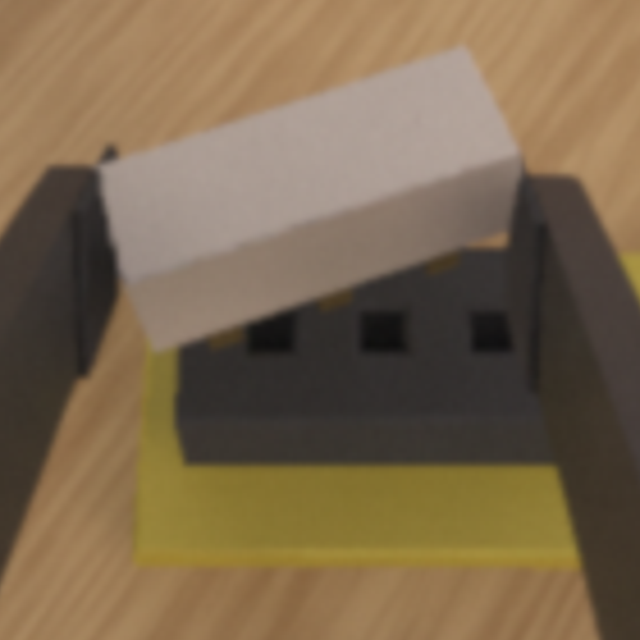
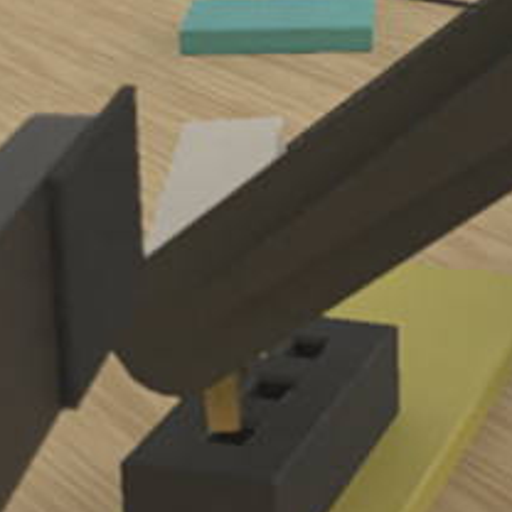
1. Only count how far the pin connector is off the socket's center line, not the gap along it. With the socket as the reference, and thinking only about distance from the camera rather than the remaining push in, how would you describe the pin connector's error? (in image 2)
Closer to the camera than the target

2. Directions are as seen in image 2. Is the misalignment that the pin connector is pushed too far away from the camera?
No

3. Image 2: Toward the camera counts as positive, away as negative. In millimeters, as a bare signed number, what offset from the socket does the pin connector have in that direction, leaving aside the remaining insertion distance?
4.1

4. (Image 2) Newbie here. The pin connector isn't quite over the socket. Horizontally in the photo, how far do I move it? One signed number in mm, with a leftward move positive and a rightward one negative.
-4.0 mm

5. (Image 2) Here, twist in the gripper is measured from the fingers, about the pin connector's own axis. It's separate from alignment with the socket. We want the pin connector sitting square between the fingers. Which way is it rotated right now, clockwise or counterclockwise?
Right now it's rotated counterclockwise, by 20°.

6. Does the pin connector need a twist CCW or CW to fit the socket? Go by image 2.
It needs an 18° twist CW.

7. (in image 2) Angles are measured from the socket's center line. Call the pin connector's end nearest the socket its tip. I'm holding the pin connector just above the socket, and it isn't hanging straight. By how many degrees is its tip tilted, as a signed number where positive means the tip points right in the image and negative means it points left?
3°

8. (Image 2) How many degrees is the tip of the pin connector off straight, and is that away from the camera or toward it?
5°, away from the camera
